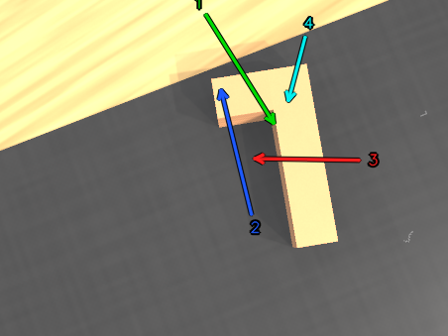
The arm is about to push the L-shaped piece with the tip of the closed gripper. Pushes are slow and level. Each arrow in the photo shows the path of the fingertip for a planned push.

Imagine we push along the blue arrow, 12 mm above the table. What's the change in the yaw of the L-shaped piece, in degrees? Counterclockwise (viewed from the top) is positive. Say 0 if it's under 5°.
-21
